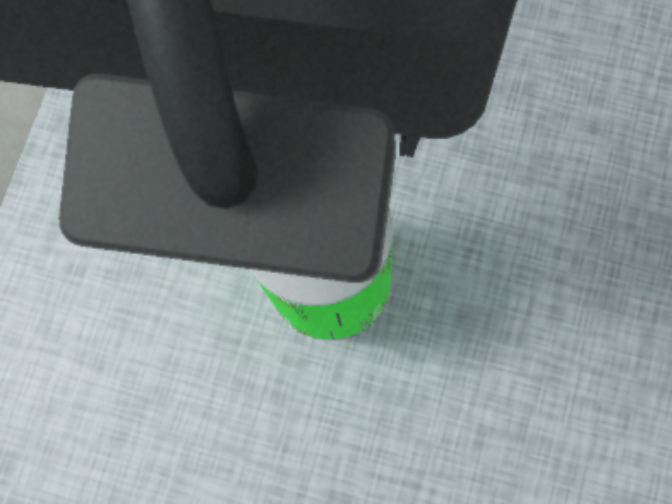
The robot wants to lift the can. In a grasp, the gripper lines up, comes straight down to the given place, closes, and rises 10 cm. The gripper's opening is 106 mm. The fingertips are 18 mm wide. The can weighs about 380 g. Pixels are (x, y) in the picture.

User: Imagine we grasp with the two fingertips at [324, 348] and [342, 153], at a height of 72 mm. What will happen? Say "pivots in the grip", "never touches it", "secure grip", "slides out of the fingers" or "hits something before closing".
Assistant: secure grip
